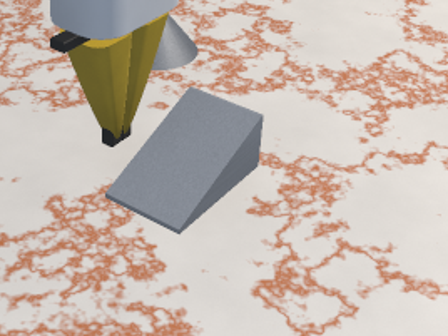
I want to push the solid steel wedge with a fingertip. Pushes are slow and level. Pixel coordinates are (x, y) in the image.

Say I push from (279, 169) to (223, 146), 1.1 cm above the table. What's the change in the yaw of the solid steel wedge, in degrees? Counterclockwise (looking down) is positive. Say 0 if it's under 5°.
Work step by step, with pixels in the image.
In the image, it goes mostly left.
The center of mass is at (196, 155).
The push's line passes above the center of mass.
Pushing left, above the center of mass, turns it counterclockwise.
Answer: 20
